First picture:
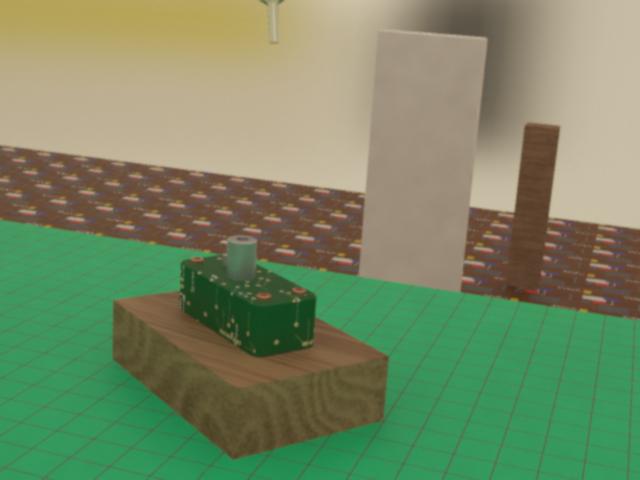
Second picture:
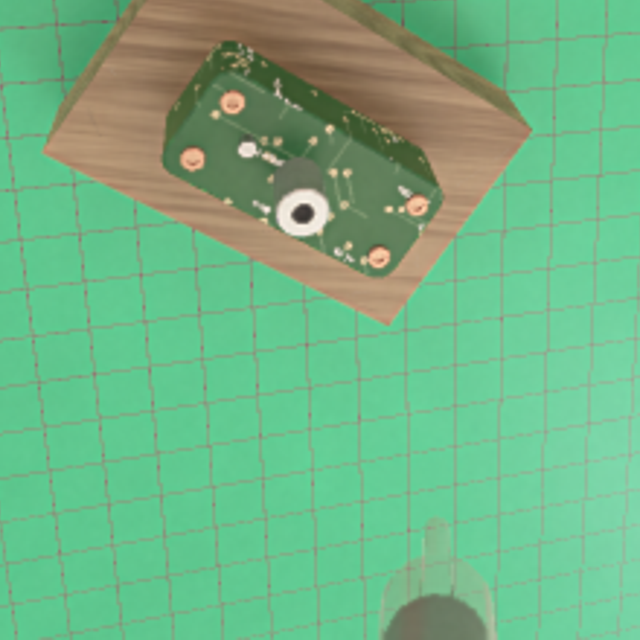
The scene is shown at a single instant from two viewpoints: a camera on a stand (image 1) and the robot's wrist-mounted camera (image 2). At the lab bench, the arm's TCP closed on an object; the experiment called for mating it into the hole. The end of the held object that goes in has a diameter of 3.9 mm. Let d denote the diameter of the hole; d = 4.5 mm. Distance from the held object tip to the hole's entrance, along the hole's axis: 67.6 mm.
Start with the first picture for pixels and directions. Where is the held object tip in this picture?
[274, 42]

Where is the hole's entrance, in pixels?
[242, 238]

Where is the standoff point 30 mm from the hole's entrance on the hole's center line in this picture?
[246, 152]

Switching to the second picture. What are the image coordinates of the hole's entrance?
[303, 214]

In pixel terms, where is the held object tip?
[436, 528]

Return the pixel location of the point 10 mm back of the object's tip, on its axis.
[436, 579]

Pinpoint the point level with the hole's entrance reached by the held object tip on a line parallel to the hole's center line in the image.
[362, 245]

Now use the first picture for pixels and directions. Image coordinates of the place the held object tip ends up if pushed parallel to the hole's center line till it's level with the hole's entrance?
[263, 249]

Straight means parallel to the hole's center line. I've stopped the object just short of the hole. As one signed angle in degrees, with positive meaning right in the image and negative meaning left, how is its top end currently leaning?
-6°

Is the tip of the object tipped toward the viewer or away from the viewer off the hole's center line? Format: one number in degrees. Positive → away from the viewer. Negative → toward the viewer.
-18

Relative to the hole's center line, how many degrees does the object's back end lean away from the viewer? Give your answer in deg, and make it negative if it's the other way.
+18

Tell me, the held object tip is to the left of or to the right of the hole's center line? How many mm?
Right, 7.4 mm

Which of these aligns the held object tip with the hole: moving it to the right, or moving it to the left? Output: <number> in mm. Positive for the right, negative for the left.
-7.4

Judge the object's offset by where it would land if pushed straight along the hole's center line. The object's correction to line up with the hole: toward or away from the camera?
Away
